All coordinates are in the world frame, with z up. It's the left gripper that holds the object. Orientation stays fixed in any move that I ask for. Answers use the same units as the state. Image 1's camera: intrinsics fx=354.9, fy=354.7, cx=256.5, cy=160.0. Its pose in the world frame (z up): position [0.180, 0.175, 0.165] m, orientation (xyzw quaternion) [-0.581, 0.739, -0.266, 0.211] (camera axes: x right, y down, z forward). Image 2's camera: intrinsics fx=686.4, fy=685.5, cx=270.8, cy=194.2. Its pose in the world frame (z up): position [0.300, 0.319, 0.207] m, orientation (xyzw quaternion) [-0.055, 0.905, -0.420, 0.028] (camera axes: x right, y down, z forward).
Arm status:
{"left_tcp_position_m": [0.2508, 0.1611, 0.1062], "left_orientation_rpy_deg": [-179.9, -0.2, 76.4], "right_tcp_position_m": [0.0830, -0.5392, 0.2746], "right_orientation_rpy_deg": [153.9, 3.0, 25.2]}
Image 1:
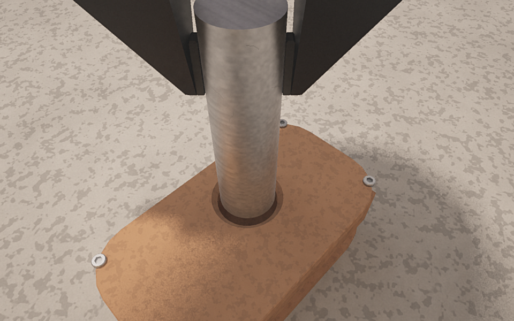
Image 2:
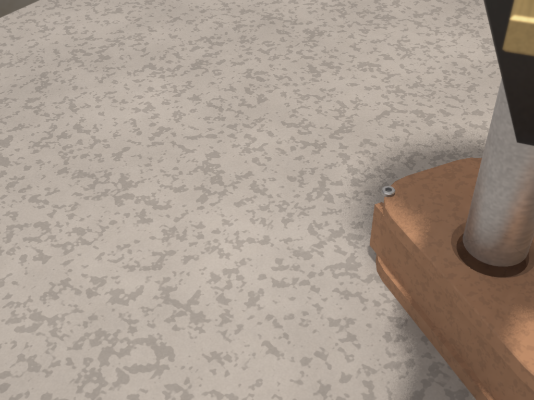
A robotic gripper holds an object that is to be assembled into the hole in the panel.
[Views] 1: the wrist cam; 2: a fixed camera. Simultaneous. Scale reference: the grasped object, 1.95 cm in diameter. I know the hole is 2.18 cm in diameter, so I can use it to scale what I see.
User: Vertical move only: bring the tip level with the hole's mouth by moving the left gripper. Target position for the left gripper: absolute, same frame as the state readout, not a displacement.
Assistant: [0.2508, 0.1611, 0.1048]
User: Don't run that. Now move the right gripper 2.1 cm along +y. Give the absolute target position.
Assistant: [0.0830, -0.5182, 0.2746]
